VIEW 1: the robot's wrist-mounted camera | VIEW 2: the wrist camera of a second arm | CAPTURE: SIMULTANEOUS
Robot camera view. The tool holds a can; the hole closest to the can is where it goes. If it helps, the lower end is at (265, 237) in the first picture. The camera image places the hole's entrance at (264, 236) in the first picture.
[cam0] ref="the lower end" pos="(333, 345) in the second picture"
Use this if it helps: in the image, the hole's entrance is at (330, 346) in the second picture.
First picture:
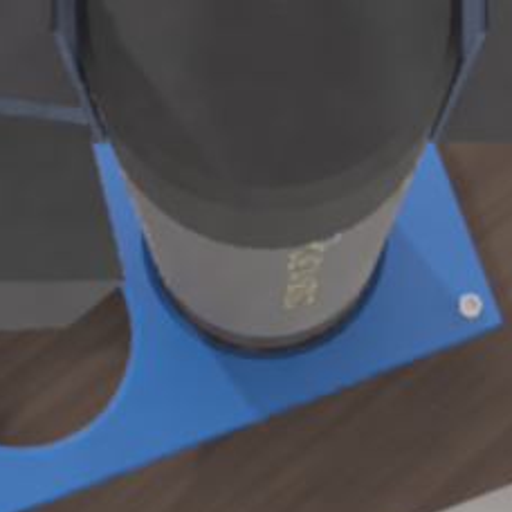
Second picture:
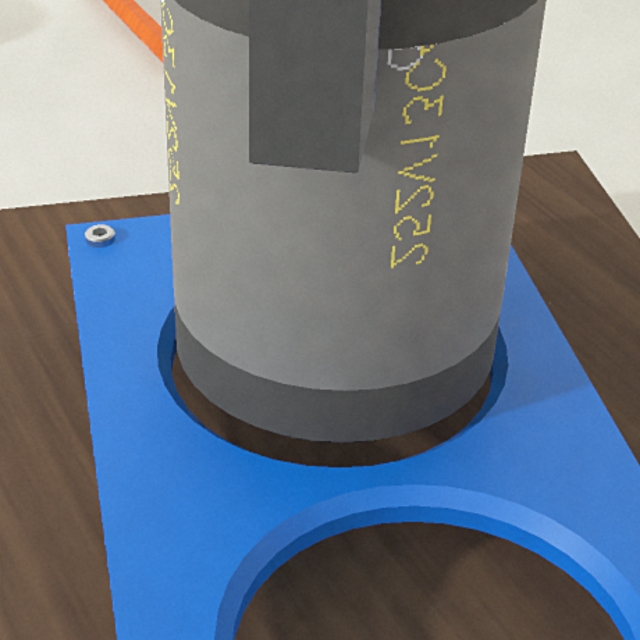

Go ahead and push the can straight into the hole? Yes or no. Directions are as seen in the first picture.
Yes. It's lined up and straight, so guide it straight in.
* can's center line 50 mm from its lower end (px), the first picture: (267, 115)
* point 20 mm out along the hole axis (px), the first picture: (264, 196)
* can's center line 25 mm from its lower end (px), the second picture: (339, 205)
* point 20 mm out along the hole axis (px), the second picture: (335, 237)
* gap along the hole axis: 0.2 mm
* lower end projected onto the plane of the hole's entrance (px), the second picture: (333, 346)
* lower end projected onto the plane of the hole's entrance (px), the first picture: (265, 238)
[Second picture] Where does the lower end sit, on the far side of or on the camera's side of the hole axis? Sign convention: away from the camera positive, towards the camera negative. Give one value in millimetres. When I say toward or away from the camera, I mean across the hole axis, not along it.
0.1
